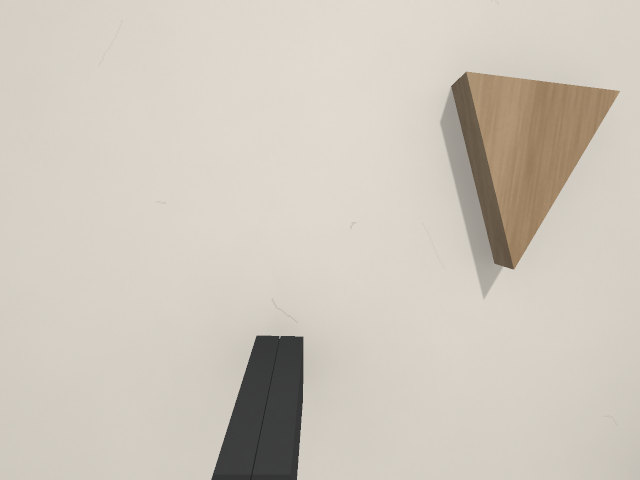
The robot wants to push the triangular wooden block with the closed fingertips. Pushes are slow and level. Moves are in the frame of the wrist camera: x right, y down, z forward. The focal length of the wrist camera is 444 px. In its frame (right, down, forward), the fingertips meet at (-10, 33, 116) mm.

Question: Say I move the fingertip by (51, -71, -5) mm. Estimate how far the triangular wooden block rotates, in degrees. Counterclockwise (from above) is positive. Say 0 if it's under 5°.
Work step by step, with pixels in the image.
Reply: The push goes from (280, 365) to (483, 86).
In the image, it goes mostly up.
The center of mass is at (521, 148).
The push's line passes left of the center of mass.
Pushing up, left of the center of mass, turns it clockwise.
Answer: -26

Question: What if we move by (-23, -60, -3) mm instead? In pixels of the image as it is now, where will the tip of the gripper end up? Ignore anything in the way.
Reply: (191, 130)

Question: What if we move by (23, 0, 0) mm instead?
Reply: (369, 365)
